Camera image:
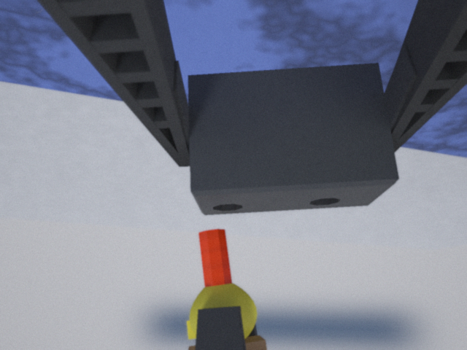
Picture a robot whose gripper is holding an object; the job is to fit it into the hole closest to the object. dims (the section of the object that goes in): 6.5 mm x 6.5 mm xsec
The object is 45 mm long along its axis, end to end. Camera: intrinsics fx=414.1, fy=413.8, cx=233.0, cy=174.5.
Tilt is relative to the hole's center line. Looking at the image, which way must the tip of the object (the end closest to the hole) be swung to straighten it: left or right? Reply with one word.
right
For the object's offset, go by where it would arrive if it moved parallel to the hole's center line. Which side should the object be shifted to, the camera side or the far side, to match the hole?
The far side, 3 mm.
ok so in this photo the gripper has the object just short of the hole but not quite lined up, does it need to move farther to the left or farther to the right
farther to the right
